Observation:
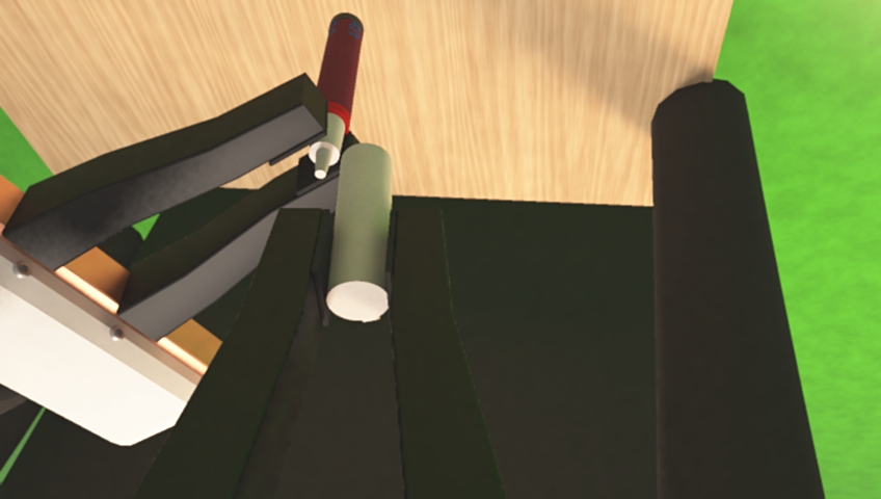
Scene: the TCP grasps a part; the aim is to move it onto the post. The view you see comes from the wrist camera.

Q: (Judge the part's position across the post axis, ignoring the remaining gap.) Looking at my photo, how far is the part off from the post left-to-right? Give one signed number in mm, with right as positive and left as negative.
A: +11.2 mm
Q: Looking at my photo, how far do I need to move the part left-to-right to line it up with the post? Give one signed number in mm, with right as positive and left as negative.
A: -11.2 mm
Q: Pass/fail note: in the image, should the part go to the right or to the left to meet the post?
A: To the left
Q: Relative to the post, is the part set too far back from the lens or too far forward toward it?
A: Too far forward toward the lens, 7.9 mm.
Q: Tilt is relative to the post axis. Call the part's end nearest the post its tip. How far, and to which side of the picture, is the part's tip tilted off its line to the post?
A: 2° to the left
